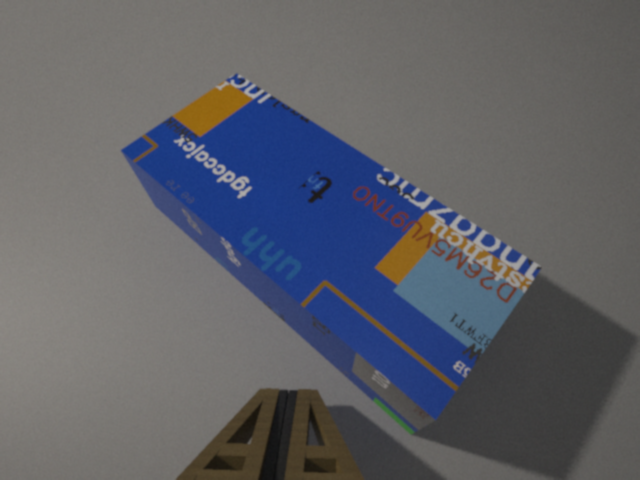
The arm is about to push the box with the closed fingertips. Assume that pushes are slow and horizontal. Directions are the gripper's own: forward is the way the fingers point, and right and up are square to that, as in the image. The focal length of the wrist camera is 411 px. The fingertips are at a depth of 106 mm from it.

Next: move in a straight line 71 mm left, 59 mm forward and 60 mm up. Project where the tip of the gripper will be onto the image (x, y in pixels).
(109, 149)

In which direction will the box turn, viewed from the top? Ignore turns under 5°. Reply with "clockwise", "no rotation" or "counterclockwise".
no rotation
